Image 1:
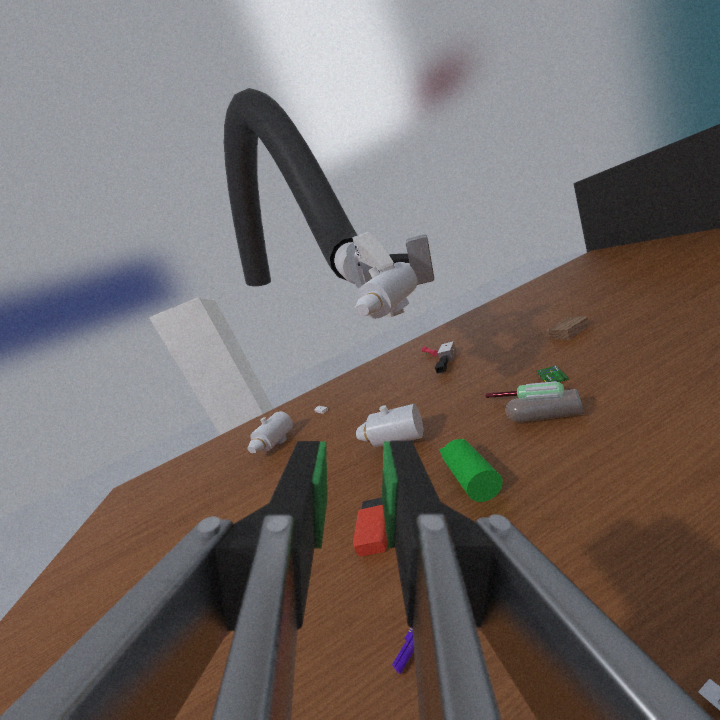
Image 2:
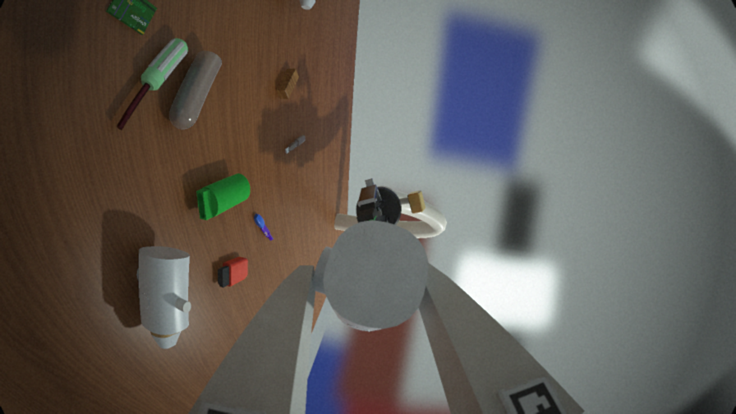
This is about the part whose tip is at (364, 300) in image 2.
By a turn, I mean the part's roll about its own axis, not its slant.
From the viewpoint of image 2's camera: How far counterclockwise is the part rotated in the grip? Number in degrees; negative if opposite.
-19
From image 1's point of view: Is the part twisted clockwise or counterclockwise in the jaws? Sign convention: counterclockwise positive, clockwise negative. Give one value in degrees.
19
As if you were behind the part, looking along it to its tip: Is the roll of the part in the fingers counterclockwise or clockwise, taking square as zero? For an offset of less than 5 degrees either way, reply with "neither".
clockwise
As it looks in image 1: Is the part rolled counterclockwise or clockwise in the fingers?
counterclockwise
